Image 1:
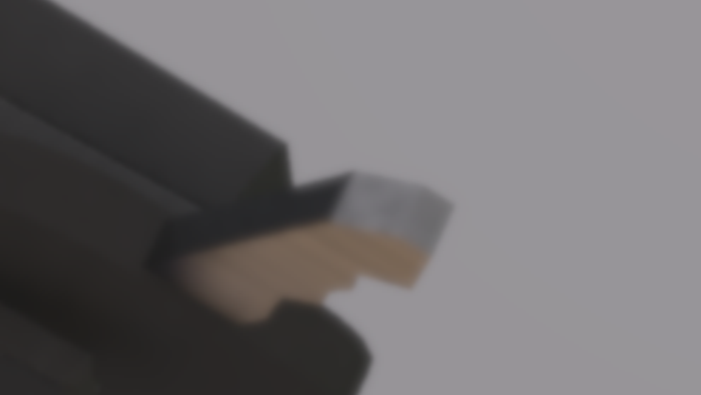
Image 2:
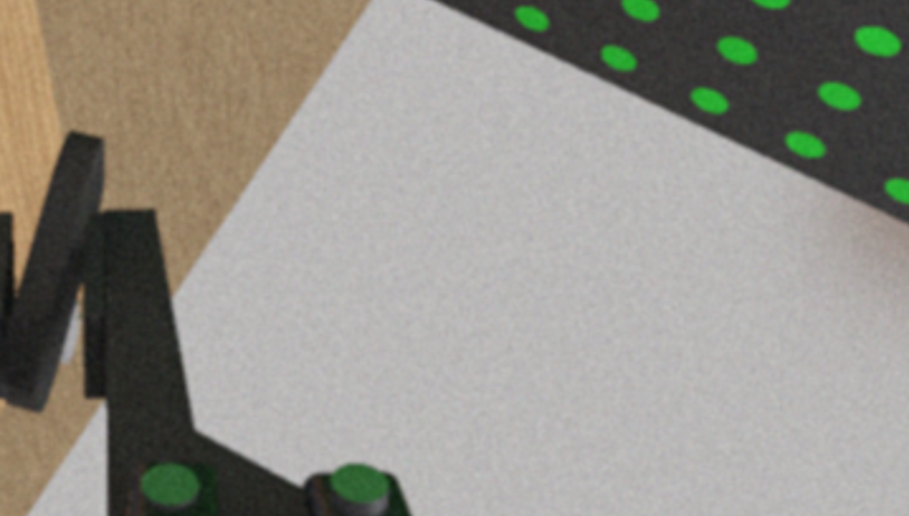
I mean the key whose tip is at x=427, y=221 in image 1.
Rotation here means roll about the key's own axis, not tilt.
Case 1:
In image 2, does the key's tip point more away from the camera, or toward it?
away

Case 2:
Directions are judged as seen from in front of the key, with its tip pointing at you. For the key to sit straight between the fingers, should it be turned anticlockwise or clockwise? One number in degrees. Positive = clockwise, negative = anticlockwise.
16
